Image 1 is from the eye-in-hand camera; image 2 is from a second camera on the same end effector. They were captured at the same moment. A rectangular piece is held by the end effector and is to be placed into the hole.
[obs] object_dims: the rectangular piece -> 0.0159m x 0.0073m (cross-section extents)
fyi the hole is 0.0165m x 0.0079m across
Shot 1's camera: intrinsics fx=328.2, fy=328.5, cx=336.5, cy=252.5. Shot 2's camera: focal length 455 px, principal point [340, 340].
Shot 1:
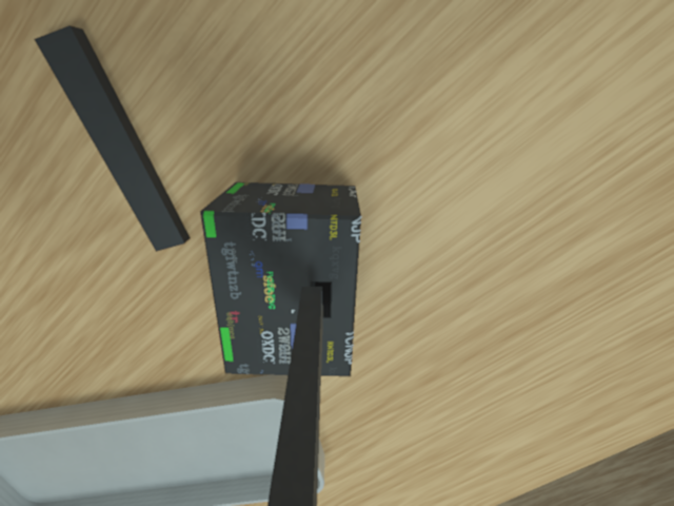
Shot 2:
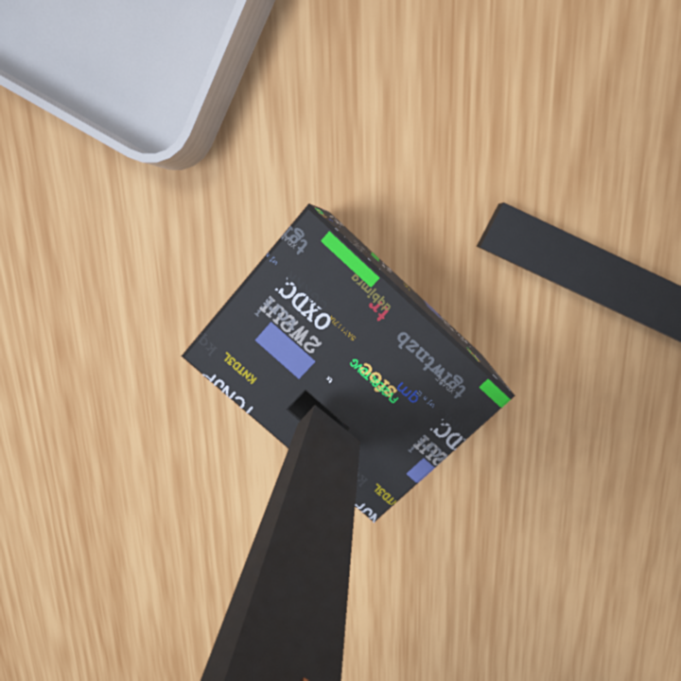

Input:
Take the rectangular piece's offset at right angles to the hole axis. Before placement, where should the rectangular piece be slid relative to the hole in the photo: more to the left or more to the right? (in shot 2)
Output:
It should be slid more to the left.
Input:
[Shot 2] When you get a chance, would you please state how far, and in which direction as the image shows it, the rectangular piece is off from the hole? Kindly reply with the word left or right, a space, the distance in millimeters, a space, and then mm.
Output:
right 4 mm
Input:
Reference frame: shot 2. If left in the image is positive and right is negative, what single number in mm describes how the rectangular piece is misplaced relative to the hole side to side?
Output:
-4 mm
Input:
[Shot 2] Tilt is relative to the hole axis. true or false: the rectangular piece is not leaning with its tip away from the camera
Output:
true
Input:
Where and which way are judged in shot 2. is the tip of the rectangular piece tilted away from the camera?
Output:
no
